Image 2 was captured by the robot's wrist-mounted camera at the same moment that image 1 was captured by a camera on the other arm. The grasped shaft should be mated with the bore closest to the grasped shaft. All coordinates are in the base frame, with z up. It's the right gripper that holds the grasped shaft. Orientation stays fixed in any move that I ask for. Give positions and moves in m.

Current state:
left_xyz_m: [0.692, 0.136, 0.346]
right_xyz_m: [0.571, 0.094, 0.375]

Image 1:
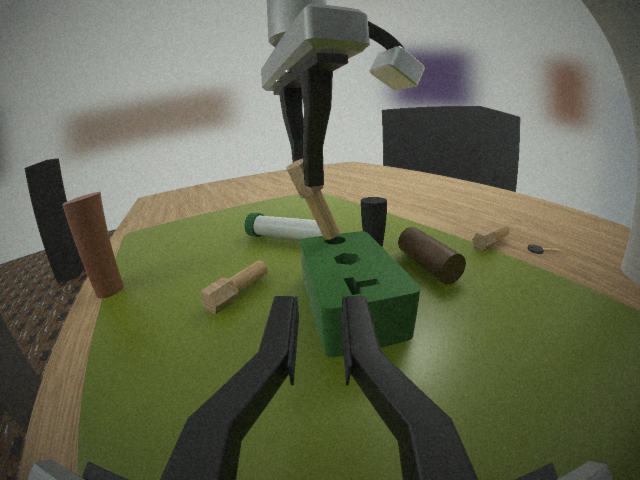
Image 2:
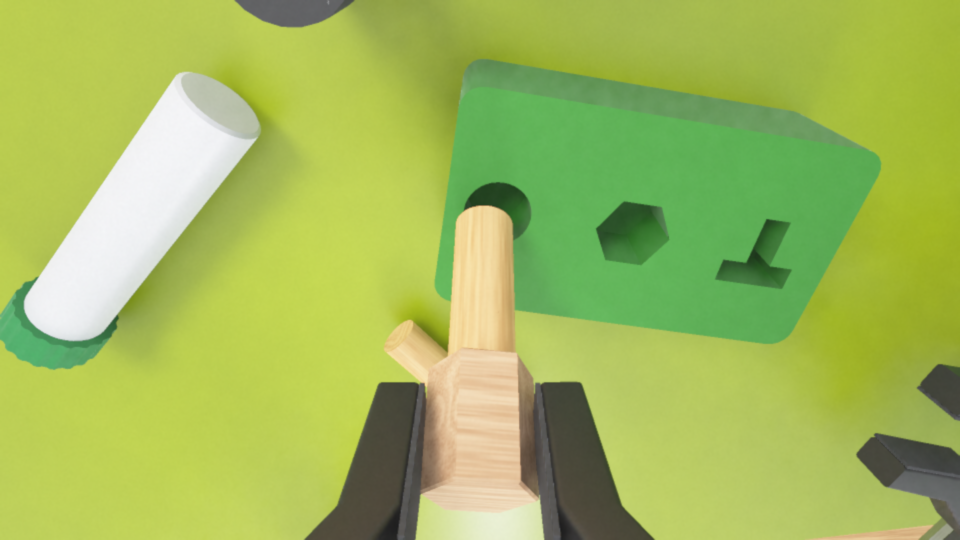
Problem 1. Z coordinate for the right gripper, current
0.375
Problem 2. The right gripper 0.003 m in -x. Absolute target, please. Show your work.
Now at [0.571, 0.094, 0.375]
Move by [-0.003, 0.000, 0.000]
x: 0.571 - 0.003 = 0.568
y: 0.094 + 0.000 = 0.094
z: 0.375 + 0.000 = 0.375
=> [0.568, 0.094, 0.375]
